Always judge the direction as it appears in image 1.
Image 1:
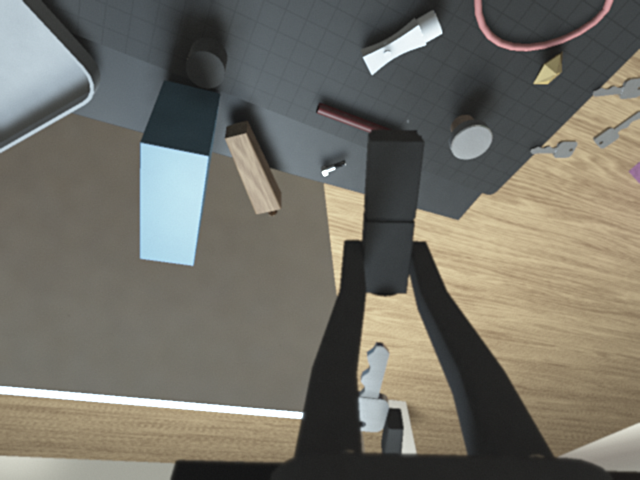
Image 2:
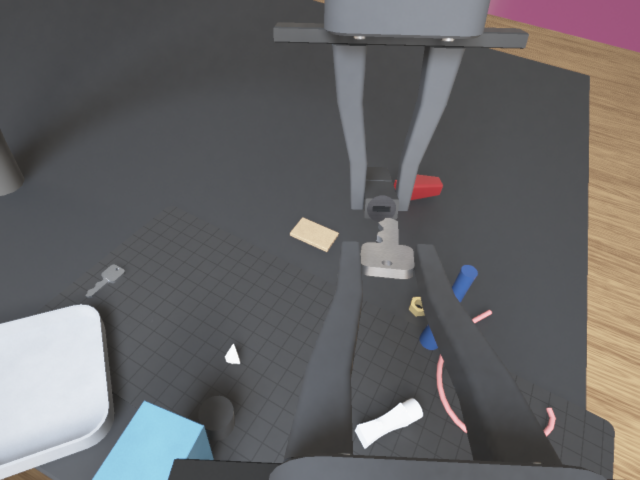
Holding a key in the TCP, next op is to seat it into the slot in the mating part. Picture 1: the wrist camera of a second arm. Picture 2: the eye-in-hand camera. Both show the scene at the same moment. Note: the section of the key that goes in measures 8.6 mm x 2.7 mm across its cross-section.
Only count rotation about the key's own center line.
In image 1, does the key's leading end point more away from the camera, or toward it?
toward
